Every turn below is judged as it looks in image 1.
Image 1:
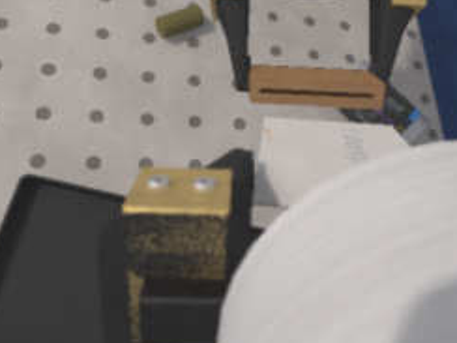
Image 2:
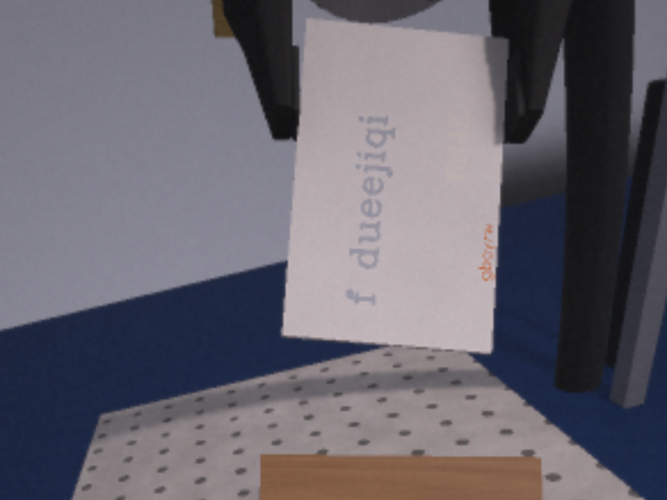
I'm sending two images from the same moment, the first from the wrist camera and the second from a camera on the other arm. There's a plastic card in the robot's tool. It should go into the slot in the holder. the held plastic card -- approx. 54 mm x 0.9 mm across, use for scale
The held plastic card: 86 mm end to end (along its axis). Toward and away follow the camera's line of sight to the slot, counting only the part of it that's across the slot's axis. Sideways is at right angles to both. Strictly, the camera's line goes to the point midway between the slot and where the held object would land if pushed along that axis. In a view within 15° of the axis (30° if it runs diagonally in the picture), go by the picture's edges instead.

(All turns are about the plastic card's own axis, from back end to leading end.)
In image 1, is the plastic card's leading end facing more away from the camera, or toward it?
Away
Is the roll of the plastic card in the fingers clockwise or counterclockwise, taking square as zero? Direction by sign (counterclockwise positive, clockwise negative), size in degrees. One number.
0
